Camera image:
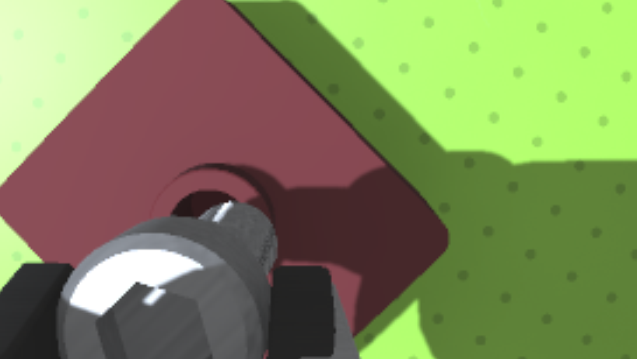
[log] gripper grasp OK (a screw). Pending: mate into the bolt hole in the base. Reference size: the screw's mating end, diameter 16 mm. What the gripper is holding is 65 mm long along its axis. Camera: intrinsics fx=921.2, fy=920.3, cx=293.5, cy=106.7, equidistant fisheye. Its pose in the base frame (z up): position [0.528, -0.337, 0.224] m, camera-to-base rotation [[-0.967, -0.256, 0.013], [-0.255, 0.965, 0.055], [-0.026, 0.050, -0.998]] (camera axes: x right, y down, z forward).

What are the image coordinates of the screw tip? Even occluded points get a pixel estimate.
[235, 242]

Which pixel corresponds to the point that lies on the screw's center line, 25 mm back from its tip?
[212, 270]

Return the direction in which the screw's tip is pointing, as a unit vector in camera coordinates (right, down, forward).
[0.08, -0.03, 1.00]

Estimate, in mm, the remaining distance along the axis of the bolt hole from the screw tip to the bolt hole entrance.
Hard to tell from nearly end-on: roughly 9 to 28 mm. A look from the side would help.

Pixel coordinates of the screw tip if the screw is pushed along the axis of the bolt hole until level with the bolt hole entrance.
[241, 230]

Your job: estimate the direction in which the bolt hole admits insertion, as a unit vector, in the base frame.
[0.00, 0.00, -1.00]

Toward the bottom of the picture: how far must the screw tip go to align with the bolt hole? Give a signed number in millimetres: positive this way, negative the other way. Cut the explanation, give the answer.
+0.3

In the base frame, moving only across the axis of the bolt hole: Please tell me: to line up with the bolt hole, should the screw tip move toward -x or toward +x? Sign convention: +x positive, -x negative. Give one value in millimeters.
+5.9

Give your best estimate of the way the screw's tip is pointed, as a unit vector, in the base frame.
[-0.06, 0.01, -1.00]

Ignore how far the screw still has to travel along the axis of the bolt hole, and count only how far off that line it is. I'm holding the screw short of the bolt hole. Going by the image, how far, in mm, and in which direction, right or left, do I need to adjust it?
6.2 mm, left

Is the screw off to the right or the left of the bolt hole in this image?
The right

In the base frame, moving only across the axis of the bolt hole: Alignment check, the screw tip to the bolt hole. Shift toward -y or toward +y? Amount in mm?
1.8 mm +y

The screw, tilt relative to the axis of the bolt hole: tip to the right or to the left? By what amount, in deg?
3 degrees right

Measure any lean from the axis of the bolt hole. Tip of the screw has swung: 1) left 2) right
2

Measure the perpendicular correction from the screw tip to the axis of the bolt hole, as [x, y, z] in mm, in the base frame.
[5.9, 1.8, 0.0]
